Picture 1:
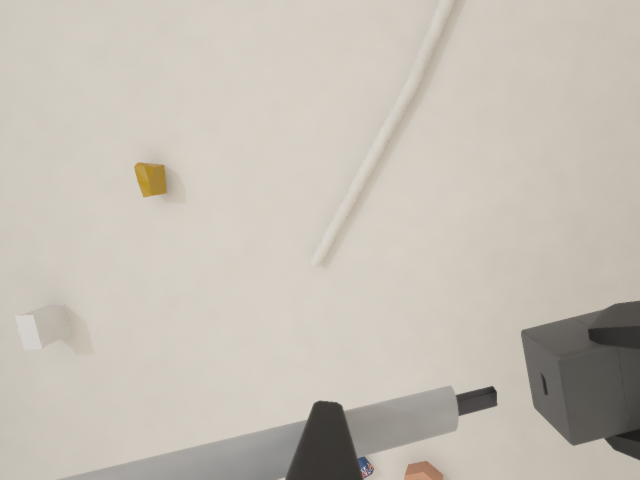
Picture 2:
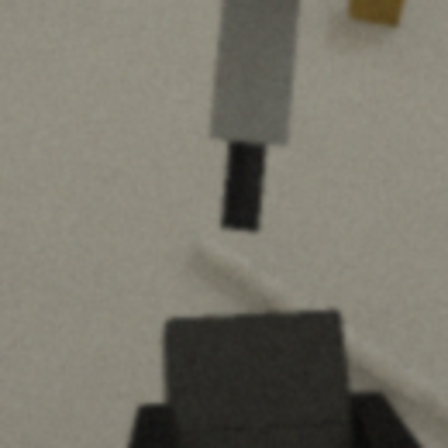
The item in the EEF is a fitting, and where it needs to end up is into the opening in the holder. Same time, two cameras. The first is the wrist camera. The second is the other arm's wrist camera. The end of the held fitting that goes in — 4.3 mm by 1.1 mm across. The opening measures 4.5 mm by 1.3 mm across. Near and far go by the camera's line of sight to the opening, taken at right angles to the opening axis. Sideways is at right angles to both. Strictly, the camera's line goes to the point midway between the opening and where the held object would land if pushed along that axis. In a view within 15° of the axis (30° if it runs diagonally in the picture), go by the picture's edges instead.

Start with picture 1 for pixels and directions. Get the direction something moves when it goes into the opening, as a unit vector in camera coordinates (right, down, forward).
[0.97, -0.24, 0.02]
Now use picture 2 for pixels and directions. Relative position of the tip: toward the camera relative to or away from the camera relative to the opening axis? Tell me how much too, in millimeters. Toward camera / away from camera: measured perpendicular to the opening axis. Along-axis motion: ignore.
0.0 mm
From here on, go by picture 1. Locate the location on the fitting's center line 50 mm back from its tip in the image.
(228, 465)
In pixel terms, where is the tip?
(495, 397)
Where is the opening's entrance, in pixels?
(544, 385)
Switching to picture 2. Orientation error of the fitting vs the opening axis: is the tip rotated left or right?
left
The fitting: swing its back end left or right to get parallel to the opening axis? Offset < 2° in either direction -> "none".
left
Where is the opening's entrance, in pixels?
(247, 324)
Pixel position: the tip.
(240, 230)
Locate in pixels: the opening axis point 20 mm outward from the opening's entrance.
(231, 137)
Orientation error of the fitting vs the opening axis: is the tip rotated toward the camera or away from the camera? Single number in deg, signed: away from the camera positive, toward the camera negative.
14
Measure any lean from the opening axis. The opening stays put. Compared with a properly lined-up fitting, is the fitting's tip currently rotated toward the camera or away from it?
The tip is rotated 14° away from the camera.
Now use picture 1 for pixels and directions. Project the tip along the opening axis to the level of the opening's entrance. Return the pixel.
(544, 384)
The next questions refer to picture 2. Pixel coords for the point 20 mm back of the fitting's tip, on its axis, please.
(257, 46)
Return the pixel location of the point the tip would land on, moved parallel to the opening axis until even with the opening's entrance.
(247, 324)
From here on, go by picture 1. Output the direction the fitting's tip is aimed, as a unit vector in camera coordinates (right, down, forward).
[0.95, -0.12, 0.29]
